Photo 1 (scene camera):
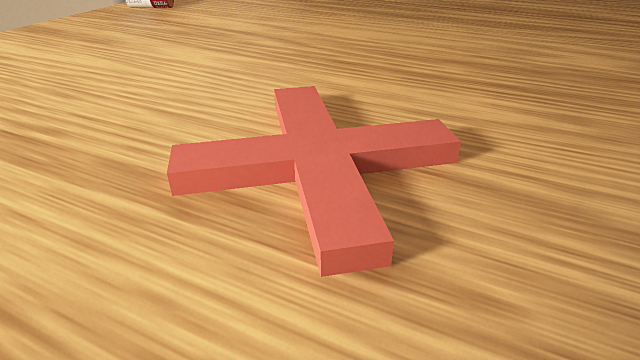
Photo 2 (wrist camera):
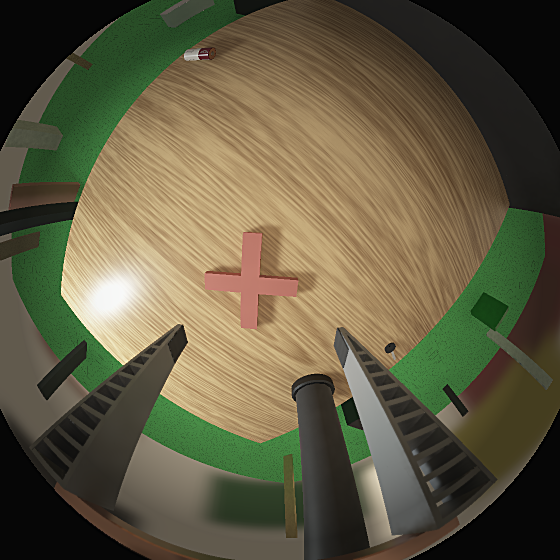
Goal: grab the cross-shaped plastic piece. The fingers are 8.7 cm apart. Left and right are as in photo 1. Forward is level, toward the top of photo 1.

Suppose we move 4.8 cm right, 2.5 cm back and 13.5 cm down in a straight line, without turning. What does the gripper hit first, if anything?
Nothing
